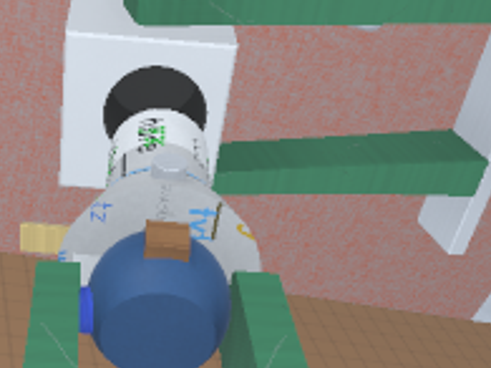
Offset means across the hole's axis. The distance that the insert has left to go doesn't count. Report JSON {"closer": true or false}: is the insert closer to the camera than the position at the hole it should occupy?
{"closer": true}
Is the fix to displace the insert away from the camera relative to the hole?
Yes
